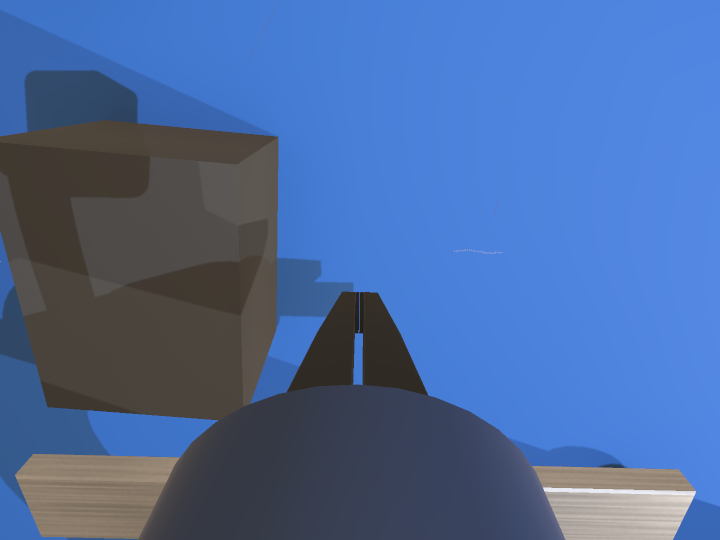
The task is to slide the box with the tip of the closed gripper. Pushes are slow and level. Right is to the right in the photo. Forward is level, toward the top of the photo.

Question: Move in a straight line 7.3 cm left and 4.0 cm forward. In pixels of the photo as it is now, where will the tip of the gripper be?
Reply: (156, 200)

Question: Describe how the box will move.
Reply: It slides, and turns counterclockwise by about 35° (seen from above).

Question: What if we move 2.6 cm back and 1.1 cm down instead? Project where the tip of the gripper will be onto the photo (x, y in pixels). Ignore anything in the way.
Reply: (360, 338)

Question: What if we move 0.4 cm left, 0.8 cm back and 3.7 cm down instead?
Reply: (353, 277)

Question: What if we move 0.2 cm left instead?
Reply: (354, 299)

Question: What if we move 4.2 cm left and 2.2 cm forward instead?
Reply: (247, 248)
